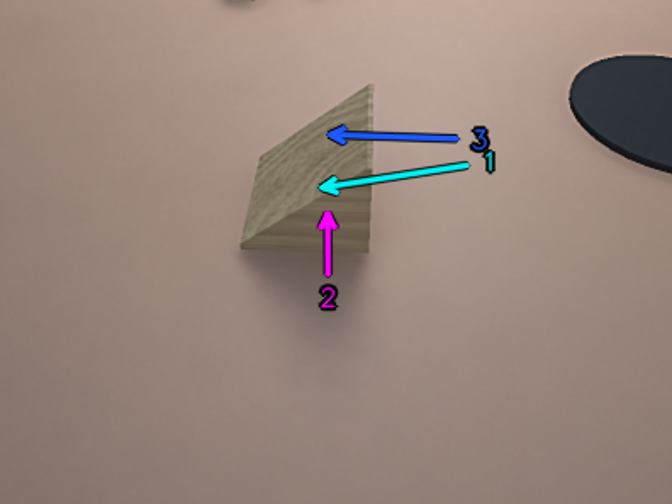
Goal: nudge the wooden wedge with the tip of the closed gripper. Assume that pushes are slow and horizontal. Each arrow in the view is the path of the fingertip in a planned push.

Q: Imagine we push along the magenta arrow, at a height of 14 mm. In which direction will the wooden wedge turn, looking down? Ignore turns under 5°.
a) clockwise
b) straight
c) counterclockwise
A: b
